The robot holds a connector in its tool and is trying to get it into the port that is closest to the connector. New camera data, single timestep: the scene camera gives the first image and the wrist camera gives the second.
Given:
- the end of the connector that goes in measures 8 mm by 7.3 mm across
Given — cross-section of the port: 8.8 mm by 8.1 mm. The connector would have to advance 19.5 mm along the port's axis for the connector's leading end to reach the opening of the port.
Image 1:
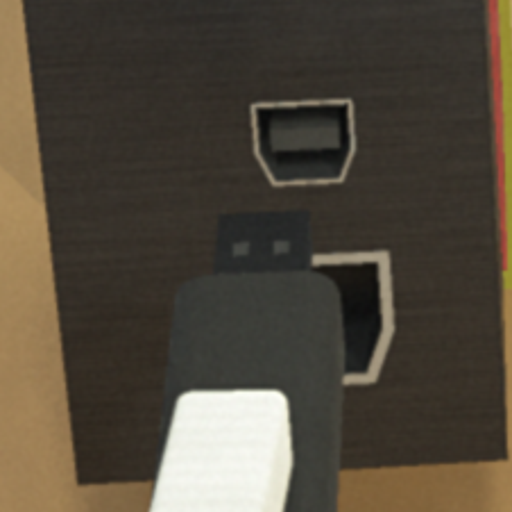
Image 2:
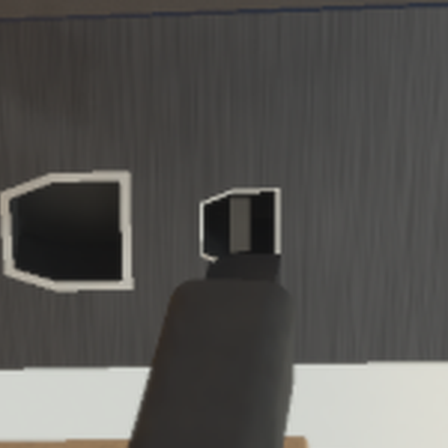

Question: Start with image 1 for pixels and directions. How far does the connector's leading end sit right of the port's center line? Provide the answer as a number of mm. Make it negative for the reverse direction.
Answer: -2.5

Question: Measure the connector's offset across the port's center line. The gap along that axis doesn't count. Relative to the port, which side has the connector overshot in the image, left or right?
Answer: Left

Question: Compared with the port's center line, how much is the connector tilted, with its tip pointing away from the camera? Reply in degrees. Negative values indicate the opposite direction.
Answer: -7

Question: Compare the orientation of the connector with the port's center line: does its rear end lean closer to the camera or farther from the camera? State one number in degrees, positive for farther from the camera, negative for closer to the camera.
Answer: 7

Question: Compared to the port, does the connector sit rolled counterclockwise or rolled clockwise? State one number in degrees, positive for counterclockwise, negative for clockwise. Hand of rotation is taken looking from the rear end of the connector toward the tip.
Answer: 0
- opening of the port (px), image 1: [304, 142]
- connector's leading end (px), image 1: [267, 243]
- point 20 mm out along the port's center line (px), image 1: [296, 245]
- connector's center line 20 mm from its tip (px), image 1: [256, 382]
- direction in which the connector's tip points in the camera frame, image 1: [-0.09, -0.53, 0.84]
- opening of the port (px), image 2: [239, 228]
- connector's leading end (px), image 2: [244, 287]
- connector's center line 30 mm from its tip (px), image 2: [211, 435]
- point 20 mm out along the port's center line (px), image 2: [244, 312]
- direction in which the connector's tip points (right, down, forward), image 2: [0.20, -0.55, 0.81]
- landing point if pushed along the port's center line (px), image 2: [240, 207]
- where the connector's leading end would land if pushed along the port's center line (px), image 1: [277, 143]

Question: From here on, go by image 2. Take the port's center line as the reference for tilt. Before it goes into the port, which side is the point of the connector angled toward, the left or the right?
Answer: It's angled toward the right.

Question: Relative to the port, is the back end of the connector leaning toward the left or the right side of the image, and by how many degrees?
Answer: Toward the left side, 7 degrees

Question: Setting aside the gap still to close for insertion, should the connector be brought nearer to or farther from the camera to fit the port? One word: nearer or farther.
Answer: farther

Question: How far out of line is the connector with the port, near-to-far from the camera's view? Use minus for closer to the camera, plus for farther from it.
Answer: -2.5 mm
